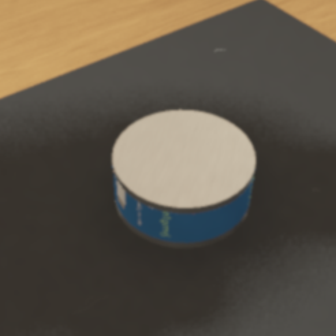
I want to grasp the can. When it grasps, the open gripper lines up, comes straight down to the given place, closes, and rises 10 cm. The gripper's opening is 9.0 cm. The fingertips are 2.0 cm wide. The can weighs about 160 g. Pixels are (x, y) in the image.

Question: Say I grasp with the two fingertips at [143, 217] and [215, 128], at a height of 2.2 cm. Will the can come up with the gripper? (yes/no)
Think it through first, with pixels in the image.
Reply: Way in: clear.
The fingers overlap it by 1.3 cm from their tips.
Width at the pads: 8.4 cm
Once gripped, the pads press on it head-on.
Weight: about 160 g
Center of mass: [183, 175], 0.1 cm horizontally from the middle of where it's gripped
The pads can hold that.
Answer: yes
